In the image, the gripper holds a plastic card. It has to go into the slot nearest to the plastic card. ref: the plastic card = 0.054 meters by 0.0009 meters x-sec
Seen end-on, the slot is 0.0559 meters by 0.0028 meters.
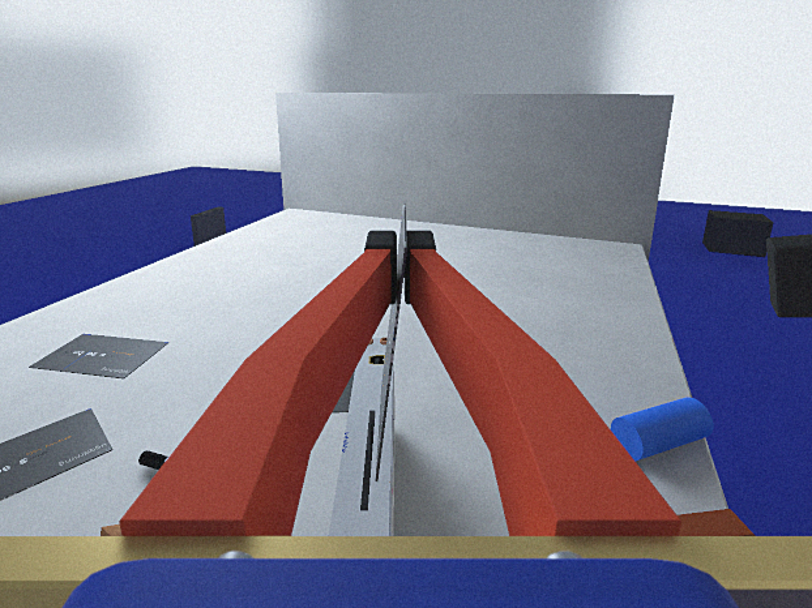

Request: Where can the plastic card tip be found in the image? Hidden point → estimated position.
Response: (379, 427)
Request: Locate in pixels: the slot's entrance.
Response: (368, 453)
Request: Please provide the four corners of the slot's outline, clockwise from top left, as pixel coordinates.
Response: (369, 410), (375, 410), (367, 510), (360, 510)
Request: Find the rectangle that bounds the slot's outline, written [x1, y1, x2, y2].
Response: [360, 410, 375, 510]
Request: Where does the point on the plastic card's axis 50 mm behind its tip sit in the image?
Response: (393, 315)
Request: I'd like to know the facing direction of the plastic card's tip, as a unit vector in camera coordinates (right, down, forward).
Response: [-0.11, 0.95, 0.29]
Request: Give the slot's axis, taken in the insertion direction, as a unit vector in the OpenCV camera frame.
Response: [0.00, 0.96, 0.29]
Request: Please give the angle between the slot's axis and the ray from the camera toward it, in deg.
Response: 48°
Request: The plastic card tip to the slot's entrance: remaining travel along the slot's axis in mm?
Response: 17 mm
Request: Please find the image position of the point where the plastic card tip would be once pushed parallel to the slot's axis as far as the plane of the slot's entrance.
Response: (380, 462)
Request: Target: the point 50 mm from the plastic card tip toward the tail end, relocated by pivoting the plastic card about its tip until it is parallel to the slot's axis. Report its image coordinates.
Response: (378, 313)
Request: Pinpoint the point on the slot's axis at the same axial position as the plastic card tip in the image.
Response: (368, 419)
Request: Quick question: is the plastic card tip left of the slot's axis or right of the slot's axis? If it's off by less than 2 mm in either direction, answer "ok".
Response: right
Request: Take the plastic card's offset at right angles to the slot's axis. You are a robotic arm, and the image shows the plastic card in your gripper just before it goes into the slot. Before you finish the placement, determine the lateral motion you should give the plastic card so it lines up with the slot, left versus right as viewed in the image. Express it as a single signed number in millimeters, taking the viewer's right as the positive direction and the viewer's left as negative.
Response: -5 mm
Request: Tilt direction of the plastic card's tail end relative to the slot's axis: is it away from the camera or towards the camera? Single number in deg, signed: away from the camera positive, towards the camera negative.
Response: -1
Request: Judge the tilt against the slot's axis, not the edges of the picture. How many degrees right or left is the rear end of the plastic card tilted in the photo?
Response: 7° right.
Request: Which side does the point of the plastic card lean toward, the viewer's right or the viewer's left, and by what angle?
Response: The viewer's left, 7°
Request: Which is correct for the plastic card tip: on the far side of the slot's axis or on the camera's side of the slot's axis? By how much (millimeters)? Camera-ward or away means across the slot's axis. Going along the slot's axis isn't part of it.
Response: camera's side, 5 mm
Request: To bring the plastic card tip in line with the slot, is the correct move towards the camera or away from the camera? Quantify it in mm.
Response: away, 5 mm
